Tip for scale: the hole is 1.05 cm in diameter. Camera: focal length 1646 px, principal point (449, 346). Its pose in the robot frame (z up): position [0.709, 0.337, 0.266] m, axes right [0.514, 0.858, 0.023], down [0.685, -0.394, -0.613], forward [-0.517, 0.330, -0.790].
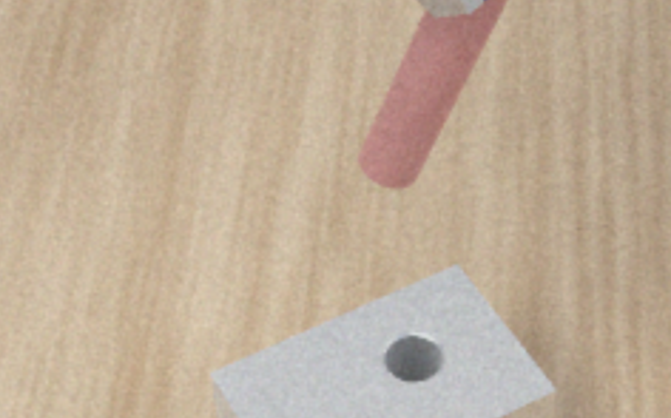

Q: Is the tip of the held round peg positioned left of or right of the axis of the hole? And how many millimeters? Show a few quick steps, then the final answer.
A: Bottom at (388, 164), hole at (413, 357)
Gap along the axis ≈ 47.9 mm
Pushed straight in, it lands at (390, 349)
Its miss has a component of 23.5 px left
Scale that way ≈ 5.54 px/mm
Offset = 23.5 / 5.54 = 4.2 mm
=> 4.2 mm left
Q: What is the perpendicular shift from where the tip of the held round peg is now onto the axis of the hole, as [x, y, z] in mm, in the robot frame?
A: [3.5, 2.9, 0.0]
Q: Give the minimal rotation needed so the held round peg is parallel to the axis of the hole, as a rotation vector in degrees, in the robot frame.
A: [16, -10, 0]
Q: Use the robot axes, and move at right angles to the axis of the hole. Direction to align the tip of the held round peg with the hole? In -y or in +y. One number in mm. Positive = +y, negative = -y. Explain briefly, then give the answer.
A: Move right ≈ 4.2 mm, along [0.50, 0.87, 0.00]
Move away from the camera ≈ -1.6 mm, along [-0.87, 0.50, 0.00]
y: 4.2 × 0.87 + -1.6 × 0.5 = 2.9 mm
=> 2.9
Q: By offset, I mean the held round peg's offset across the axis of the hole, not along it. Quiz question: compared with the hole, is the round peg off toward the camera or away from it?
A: Away from it
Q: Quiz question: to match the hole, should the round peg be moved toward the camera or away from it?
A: Toward it
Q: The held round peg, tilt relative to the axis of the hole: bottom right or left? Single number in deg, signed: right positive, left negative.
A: -19
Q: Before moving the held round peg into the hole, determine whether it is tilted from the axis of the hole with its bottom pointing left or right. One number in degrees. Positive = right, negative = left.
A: -19
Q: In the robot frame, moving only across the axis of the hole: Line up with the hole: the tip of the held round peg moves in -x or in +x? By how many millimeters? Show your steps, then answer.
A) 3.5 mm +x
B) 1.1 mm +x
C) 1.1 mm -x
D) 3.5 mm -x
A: Move right ≈ 4.2 mm, along [0.50, 0.87, 0.00]
Move away from the camera ≈ -1.6 mm, along [-0.87, 0.50, 0.00]
x: 4.2 × 0.5 + -1.6 × -0.87 = 3.5 mm
=> A
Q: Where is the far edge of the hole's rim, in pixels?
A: (413, 334)
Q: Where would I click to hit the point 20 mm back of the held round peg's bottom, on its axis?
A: (431, 76)
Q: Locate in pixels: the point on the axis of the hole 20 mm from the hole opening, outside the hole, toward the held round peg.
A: (414, 285)
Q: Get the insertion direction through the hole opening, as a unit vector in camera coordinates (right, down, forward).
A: [-0.02, 0.61, 0.79]
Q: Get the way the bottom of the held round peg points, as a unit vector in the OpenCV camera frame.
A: [-0.35, 0.57, 0.74]
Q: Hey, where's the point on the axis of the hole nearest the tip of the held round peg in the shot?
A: (415, 172)
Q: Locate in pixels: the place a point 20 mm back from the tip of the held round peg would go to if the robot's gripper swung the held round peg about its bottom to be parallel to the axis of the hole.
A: (387, 70)
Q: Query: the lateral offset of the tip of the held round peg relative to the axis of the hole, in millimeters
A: 4.5
